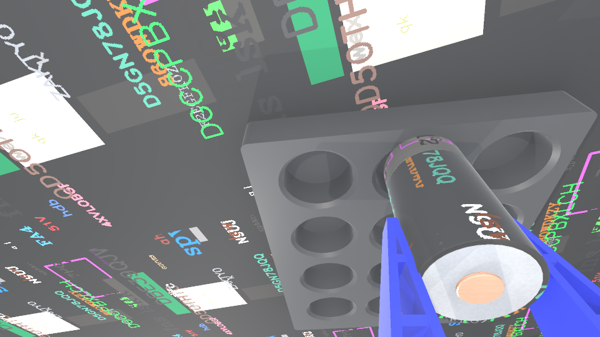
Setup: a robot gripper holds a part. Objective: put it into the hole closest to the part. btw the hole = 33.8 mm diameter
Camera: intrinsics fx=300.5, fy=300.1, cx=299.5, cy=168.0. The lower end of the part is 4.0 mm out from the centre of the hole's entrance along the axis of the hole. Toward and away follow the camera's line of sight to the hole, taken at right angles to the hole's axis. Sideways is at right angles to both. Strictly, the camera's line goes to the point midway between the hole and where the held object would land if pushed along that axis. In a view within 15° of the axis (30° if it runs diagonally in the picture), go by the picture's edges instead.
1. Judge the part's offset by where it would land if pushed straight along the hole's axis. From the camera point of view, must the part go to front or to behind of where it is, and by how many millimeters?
To behind, 5 mm

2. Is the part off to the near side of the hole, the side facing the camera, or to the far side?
near

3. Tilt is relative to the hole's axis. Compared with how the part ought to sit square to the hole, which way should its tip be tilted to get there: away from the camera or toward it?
Toward it

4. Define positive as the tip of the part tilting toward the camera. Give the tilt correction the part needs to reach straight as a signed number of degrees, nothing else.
11

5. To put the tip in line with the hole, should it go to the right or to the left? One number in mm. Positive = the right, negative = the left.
-4

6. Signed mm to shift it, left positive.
4 mm
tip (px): (422, 169)
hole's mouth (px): (413, 173)
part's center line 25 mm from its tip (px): (438, 203)
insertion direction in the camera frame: [0.00, -0.64, 0.76]
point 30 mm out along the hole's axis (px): (435, 225)
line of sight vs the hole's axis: 45°
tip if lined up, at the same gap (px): (415, 179)
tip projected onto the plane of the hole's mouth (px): (419, 163)
